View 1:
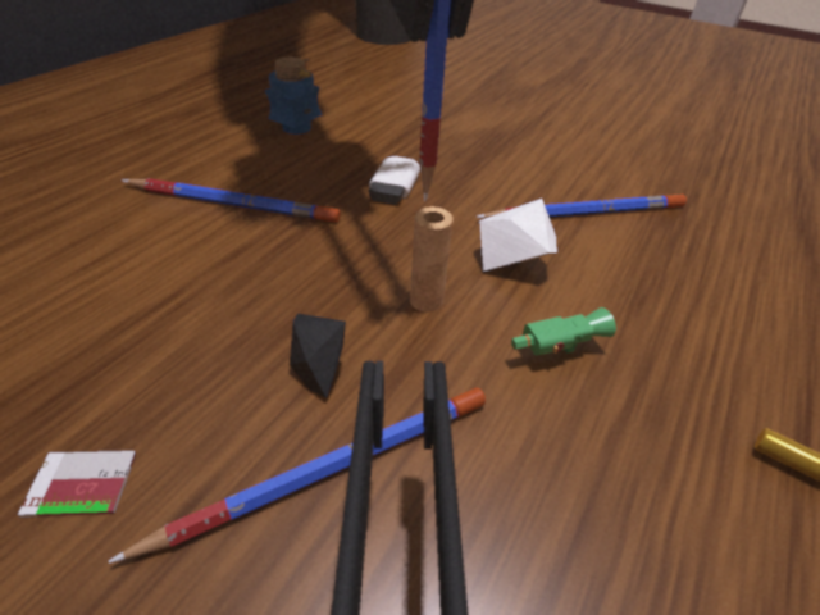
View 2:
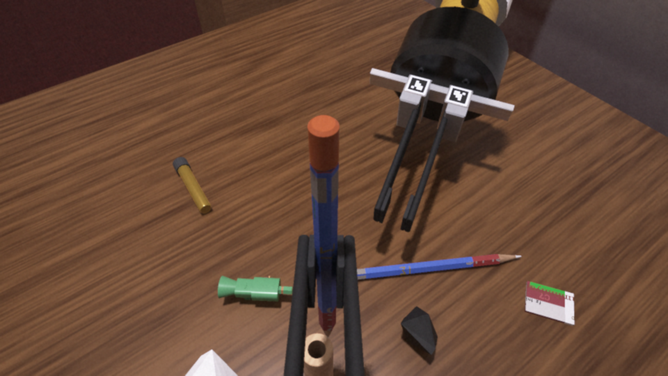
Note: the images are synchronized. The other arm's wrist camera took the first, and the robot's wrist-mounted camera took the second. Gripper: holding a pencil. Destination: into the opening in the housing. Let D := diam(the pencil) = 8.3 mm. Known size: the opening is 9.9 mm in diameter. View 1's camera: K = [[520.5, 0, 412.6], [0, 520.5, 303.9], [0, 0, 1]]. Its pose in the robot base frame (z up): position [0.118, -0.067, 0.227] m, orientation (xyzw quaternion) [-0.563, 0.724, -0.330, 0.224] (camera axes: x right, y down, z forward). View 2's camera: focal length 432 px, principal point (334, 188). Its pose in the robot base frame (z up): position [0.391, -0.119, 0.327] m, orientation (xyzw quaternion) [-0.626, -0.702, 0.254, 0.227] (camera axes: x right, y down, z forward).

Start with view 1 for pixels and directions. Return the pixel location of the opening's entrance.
(433, 217)

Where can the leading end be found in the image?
(425, 201)

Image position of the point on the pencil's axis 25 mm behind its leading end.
(429, 148)

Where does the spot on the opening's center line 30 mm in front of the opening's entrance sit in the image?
(439, 157)

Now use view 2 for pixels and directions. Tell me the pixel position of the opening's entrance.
(316, 349)

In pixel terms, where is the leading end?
(327, 337)

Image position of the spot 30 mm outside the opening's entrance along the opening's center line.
(314, 327)

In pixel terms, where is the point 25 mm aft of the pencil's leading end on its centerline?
(327, 317)

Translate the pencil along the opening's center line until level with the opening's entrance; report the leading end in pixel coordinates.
(327, 345)

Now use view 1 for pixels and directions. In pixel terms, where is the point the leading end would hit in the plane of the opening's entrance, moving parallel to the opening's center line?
(423, 222)

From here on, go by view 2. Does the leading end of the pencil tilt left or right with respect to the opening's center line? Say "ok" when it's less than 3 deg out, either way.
ok

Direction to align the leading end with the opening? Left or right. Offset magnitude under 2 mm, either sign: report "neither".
left

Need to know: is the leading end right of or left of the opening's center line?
right
